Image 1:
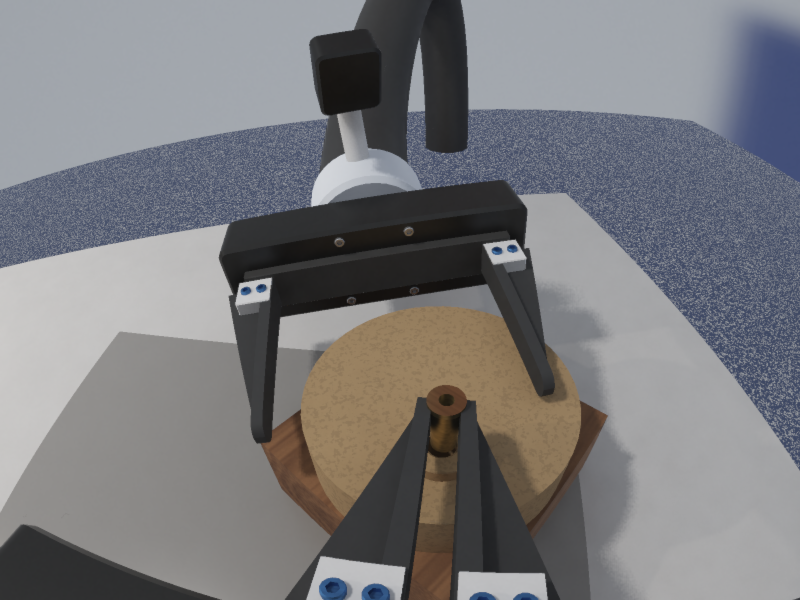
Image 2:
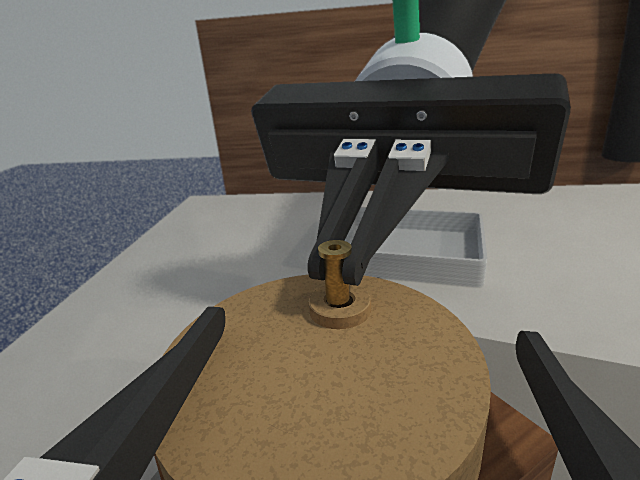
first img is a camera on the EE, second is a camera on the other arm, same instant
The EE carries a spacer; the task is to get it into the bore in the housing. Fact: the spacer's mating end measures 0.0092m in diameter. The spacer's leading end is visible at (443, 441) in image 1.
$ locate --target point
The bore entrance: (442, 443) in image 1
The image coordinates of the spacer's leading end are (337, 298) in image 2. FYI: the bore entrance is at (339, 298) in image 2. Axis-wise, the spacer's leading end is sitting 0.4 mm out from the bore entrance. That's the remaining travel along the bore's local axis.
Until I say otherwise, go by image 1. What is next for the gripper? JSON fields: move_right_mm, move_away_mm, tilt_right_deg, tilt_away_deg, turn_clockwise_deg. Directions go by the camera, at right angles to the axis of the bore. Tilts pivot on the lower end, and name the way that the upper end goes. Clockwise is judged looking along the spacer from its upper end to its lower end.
{"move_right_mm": -0.5, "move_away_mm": -0.5, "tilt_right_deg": 0, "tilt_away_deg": 0, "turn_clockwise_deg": 0}
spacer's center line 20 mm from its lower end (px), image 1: (446, 404)
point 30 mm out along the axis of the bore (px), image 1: (445, 385)
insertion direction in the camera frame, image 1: [0.03, 0.78, 0.62]
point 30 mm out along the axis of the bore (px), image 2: (335, 229)
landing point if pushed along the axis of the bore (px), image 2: (337, 299)
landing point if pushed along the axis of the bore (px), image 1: (443, 442)
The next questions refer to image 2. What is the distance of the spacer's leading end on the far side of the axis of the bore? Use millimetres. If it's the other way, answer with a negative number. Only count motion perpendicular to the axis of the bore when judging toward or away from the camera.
-0.3
